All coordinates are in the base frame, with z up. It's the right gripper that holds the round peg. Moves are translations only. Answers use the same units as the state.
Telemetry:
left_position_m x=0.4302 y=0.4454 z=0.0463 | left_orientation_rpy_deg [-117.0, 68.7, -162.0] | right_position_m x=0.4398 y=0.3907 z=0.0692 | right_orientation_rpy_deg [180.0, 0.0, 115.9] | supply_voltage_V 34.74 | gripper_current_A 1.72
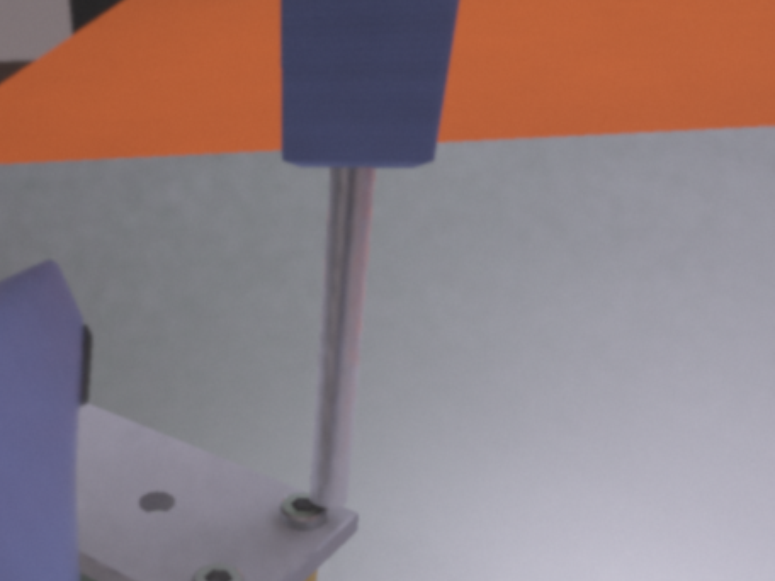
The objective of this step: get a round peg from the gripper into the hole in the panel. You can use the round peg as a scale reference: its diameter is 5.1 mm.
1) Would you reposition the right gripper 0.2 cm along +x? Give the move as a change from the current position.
x=0.0020 y=0.0000 z=0.0000
